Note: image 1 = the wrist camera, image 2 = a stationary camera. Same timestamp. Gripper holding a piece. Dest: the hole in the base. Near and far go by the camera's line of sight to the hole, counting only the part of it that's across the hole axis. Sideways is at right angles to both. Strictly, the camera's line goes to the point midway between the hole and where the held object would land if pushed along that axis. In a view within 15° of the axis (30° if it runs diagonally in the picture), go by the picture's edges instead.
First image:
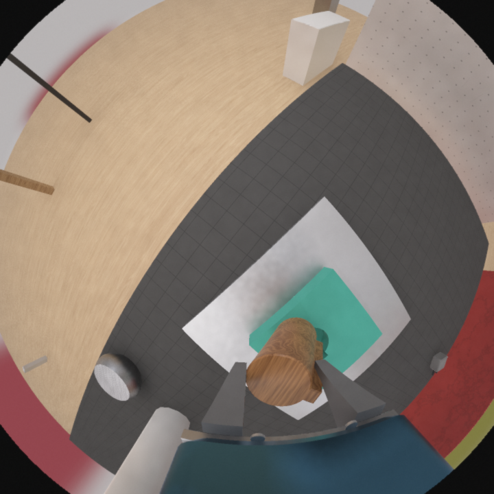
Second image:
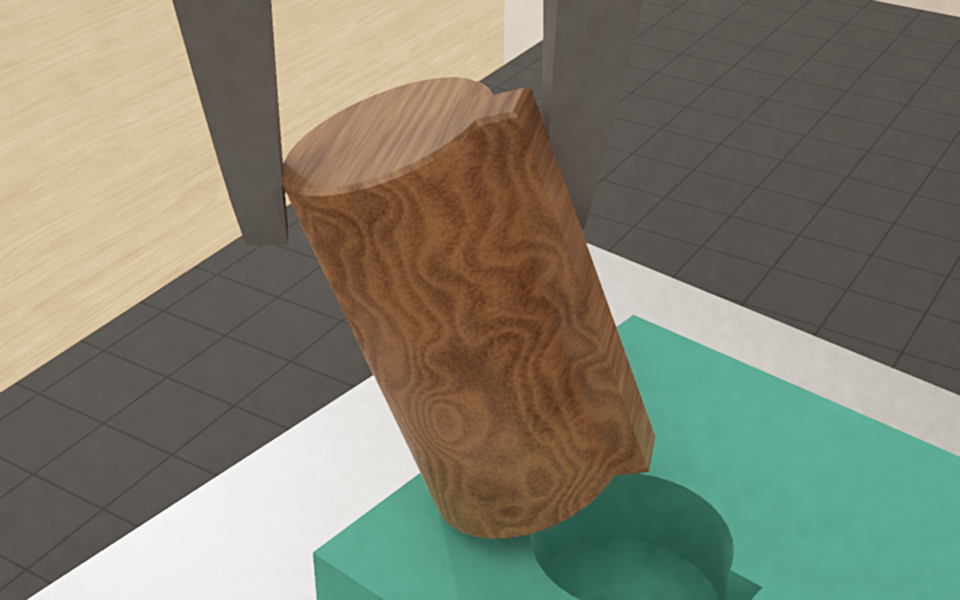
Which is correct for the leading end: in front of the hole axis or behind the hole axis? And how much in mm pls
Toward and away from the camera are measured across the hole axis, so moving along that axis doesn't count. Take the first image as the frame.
In front, 21.1 mm
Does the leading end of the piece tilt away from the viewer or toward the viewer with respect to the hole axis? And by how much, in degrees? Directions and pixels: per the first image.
Away, 14°
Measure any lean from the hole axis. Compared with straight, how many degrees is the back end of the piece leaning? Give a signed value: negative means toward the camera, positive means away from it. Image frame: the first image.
-14°
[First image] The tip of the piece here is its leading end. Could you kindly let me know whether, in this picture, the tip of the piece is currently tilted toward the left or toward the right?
The tip is tilted toward the right.
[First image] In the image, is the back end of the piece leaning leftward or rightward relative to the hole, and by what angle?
Leftward, 15°
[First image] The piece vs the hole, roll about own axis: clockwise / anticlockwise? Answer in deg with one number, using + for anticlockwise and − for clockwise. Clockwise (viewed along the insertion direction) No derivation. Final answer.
26
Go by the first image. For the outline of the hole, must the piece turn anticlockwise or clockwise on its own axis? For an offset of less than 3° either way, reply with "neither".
Clockwise
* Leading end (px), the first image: (295, 336)
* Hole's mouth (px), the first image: (310, 345)
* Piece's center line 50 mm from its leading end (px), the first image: (286, 362)
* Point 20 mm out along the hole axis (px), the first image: (316, 355)
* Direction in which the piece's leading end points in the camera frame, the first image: [0.36, 0.10, 0.93]
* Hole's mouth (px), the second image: (631, 538)
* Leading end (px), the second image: (528, 471)
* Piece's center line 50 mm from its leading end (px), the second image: (439, 260)
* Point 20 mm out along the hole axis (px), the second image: (639, 457)
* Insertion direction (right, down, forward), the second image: [0.00, 0.84, 0.54]
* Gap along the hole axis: 6.4 mm
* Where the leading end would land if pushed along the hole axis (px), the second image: (527, 496)
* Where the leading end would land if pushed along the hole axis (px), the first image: (294, 333)
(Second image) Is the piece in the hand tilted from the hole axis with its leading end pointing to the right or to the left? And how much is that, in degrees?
Right, 20°
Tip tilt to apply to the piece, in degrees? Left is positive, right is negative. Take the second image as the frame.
+20°
